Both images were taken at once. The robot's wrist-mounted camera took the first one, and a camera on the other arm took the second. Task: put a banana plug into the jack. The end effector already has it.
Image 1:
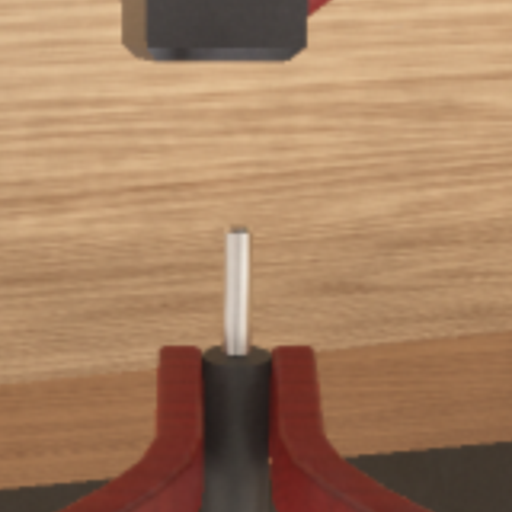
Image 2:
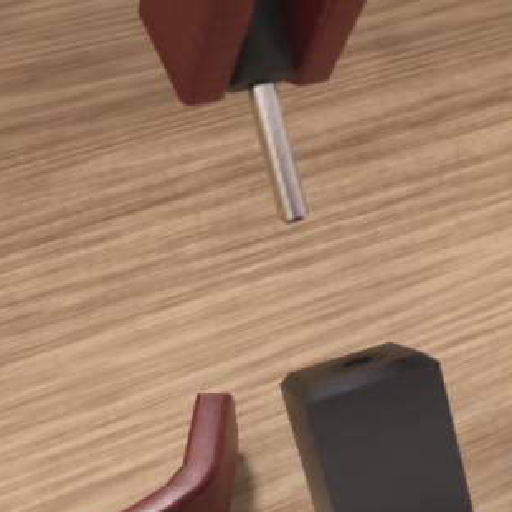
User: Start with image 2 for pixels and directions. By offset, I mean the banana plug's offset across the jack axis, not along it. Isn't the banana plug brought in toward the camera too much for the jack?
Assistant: Yes
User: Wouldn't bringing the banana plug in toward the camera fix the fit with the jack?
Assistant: No
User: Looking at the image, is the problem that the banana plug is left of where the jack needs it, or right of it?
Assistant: It's left of it.
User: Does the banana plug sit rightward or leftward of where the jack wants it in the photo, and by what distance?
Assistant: Leftward, 3.5 mm
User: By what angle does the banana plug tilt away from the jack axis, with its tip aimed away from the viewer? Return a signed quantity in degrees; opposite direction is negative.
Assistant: 0
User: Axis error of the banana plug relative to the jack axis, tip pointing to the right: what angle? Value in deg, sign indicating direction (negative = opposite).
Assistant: 0
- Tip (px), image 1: (238, 226)
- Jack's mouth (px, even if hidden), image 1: (208, 60)
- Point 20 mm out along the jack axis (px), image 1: (207, 217)
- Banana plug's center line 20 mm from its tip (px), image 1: (236, 368)
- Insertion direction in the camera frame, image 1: [0.00, -0.95, -0.32]
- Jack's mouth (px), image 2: (357, 362)
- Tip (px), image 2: (295, 222)
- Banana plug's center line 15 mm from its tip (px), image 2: (265, 106)
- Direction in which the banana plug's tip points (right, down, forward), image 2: [0.24, 0.94, 0.24]
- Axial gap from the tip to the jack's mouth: 21.1 mm
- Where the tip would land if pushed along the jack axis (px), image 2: (334, 371)
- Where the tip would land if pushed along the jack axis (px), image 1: (241, 60)
